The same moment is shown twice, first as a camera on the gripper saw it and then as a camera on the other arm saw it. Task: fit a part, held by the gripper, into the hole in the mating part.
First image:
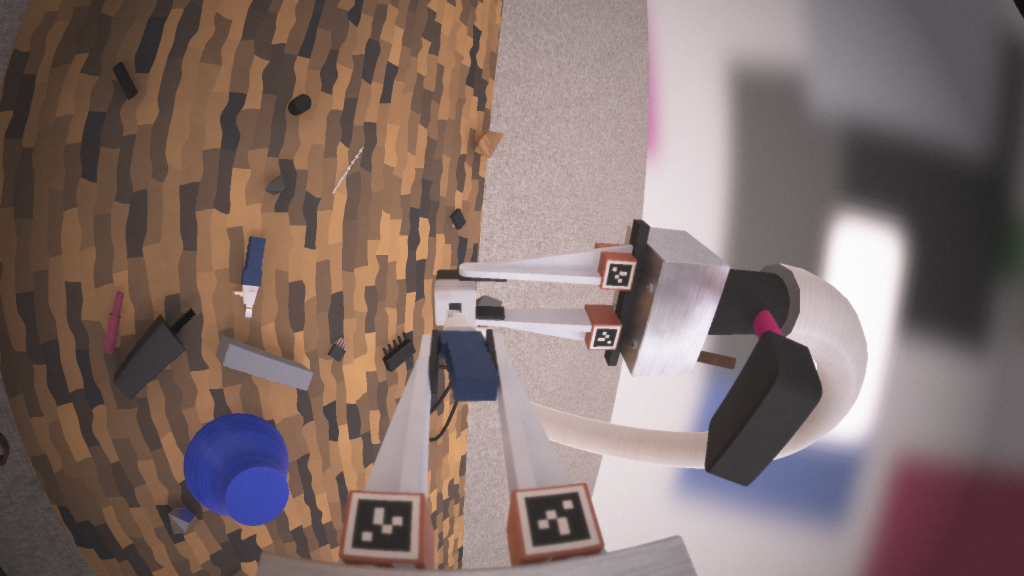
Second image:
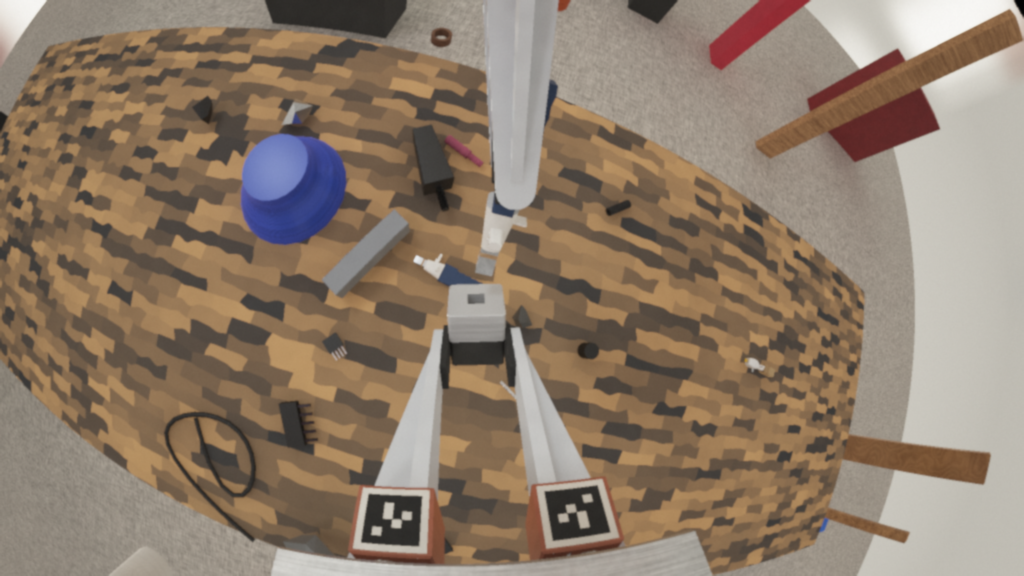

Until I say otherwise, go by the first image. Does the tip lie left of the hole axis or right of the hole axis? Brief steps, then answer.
Tip at (452, 316), hole at (455, 308)
Gap along the axis ≈ 11.3 mm
Pushed straight in, it lands at (452, 303)
Its miss has a component of 2.5 px left
Scale that way ≈ 2.06 px/mm
Offset = 2.5 / 2.06 = 1.2 mm
Answer: Left
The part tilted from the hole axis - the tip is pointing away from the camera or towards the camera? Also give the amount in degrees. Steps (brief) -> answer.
Tip at (452, 316)
50 mm back along its center line: (469, 365)
If it were straight, that would be at (451, 393)
The difference has a component of 24.4 px towards the camera
At about 2.19 px/mm, that's 24.4 / 2.19 = 11.1 mm
Its back end leans asin(11.1 / 50) = 13° that way, so its tip points away from the camera
Answer: Away, 13°
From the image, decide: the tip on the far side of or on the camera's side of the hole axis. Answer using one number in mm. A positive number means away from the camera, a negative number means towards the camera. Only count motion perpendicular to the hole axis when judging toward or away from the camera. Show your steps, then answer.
The first image: tip at (452, 316), hole at (455, 308)
The second image: tip at (484, 269), hole at (476, 298)
Let g be the gap along the axis, d the offset away from the first image's camera, and s the offset to the right in the first image
s ≈ -1.2 mm
In the first image it looks 3.3 mm out along the axis: 0.52 g + 0.86 d + 0.01 s = 3.3
In the second image it looks 9.9 mm out along the axis: 0.82 g + 0.02 d - 0.57 s = 9.9
Solving: g = 11.3 mm, d = -3.0 mm
Answer: -3.0
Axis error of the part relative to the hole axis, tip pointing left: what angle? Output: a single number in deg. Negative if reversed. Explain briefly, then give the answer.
Tip at (452, 316)
50 mm back along its center line: (469, 365)
If it were straight, that would be at (451, 393)
The difference has a component of 17.4 px right
At about 2.96 px/mm, that's 17.4 / 2.96 = 5.9 mm
Its back end leans asin(5.9 / 50) = 7° that way, so its tip points left
Answer: 7
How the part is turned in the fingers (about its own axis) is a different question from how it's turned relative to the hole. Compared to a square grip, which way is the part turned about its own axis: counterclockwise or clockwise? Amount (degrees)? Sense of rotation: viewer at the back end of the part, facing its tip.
Clockwise, 5°
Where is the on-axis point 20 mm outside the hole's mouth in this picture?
(454, 332)
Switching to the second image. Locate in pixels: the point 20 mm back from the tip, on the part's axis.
(498, 220)
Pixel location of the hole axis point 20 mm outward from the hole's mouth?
(475, 248)
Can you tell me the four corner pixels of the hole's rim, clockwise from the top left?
(467, 294), (484, 293), (485, 303), (467, 303)
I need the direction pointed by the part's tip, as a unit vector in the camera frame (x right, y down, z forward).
[-0.26, 0.72, 0.64]
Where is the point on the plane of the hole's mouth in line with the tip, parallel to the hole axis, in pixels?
(484, 296)
